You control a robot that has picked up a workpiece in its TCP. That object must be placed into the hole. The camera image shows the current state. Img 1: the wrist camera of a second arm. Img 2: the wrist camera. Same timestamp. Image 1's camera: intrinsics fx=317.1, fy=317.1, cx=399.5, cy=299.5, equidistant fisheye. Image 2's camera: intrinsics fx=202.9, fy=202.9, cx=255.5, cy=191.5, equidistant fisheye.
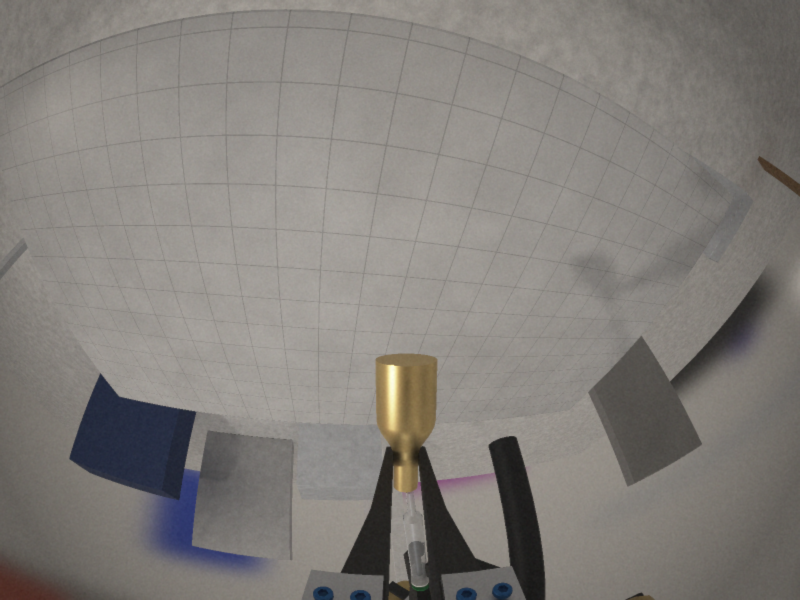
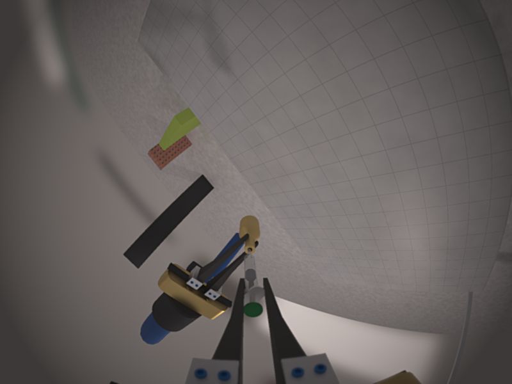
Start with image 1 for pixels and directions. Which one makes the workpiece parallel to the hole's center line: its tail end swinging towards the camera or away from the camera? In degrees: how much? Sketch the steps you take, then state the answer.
Tip at (409, 491)
50 mm back along its center line: (416, 545)
If it were straight, that would be at (408, 553)
The difference has a component of 7.8 px away from the camera
At about 1.1 px/mm, that's 7.8 / 1.1 = 7.1 mm
Its tail end leans asin(7.1 / 50) = 8° that way, so its tip points towards the camera
Final answer: 8° towards
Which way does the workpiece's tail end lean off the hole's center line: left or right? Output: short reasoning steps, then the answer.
Tip at (409, 491)
50 mm back along its center line: (416, 545)
If it were straight, that would be at (408, 553)
The difference has a component of 7.7 px right
At about 1.68 px/mm, that's 7.7 / 1.68 = 4.6 mm
Its tail end leans asin(4.6 / 50) = 5° that way, so its tip points left
Final answer: Right
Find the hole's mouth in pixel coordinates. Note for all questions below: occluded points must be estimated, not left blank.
(405, 485)
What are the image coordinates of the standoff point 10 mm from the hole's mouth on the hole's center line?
(405, 500)
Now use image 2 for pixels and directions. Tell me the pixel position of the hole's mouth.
(249, 249)
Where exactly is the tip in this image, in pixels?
(249, 250)
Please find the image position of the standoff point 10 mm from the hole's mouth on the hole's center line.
(250, 254)
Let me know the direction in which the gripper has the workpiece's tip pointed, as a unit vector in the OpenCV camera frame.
[-0.06, -0.12, 0.99]
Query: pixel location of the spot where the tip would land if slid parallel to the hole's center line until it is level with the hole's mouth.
(249, 248)
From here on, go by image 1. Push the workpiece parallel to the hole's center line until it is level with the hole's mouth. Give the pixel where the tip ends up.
(409, 484)
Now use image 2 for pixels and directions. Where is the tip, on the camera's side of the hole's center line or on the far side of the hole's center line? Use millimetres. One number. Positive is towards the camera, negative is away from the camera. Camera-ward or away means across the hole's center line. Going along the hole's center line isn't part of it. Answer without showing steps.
2.0
